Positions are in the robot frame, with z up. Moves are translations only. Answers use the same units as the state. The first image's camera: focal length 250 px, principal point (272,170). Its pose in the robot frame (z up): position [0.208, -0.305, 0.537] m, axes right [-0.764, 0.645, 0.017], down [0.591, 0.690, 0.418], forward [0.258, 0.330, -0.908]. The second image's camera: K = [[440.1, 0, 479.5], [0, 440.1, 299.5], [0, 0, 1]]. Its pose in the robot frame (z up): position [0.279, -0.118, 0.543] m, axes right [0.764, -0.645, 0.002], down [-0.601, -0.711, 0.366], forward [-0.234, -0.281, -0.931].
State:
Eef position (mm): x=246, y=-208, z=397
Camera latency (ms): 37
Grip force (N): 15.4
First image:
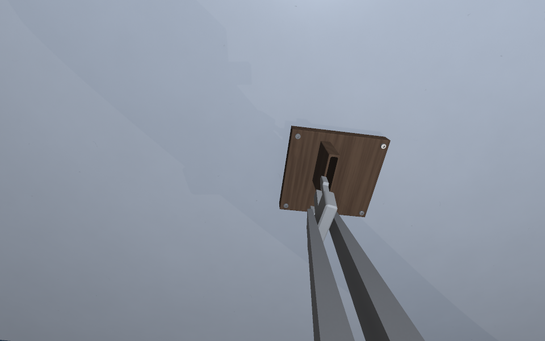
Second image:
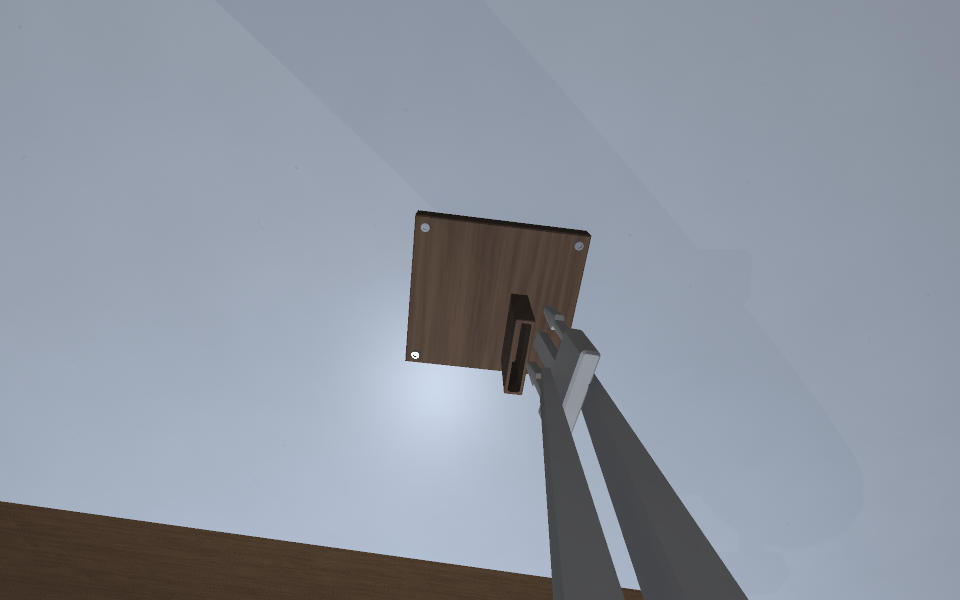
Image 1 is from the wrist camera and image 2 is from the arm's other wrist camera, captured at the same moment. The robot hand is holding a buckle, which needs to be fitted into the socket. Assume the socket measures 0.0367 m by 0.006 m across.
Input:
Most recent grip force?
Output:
15.4 N
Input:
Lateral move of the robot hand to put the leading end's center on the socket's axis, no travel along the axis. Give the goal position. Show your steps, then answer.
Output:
Now at x=246, y=-208, z=397
Move by x=-14, y=-4, z=0
x: 246 - 14 = 232
y: -208 - 4 = -212
z: 397 + 0 = 397
Final answer: x=232, y=-212, z=397
